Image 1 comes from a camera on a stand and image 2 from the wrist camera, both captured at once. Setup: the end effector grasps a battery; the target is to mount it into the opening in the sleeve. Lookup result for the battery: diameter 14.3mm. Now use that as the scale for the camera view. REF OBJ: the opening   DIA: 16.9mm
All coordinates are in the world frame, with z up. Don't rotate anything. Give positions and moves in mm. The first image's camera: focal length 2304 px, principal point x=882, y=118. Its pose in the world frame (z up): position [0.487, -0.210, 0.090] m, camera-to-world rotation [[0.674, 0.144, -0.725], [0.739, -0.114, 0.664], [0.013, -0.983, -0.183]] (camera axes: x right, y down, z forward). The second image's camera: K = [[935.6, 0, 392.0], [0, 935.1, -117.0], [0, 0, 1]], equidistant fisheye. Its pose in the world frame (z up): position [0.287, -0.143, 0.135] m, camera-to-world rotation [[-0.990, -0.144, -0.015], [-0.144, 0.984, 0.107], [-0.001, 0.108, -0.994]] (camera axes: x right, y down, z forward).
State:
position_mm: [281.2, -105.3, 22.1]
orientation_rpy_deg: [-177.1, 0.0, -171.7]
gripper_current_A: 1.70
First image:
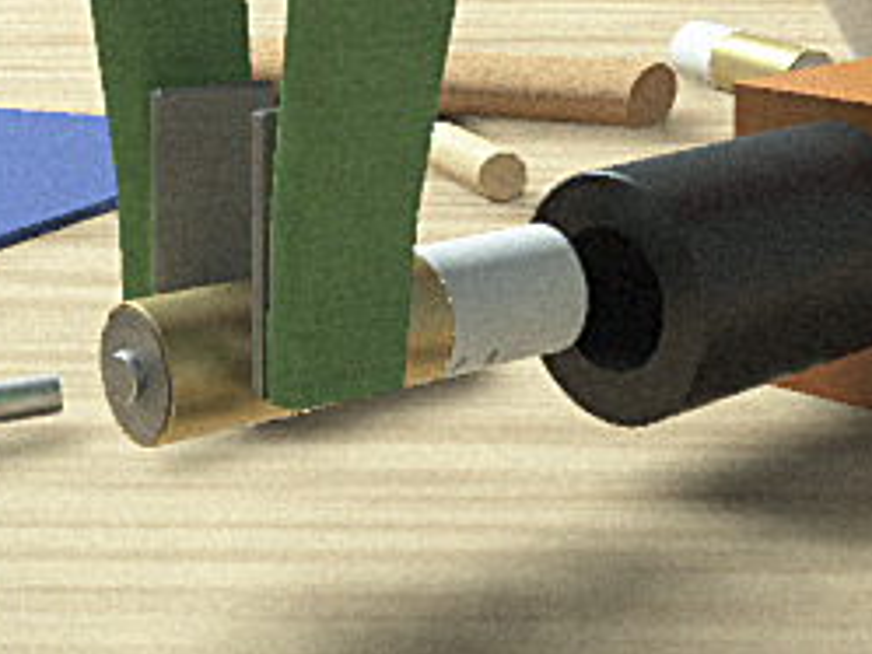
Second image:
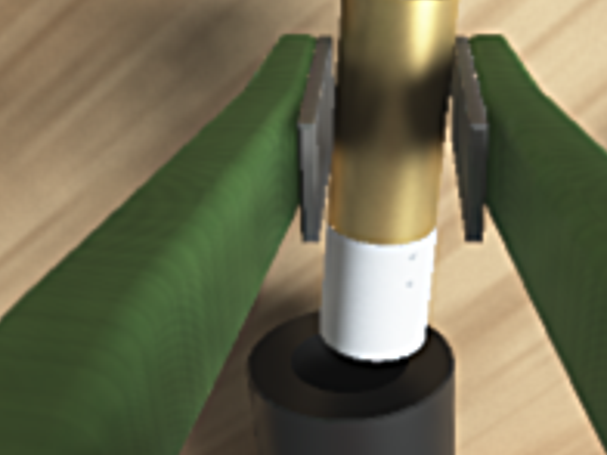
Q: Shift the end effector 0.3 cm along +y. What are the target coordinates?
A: [281.2, -102.3, 22.1]
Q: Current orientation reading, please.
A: [-177.1, 0.0, -171.7]
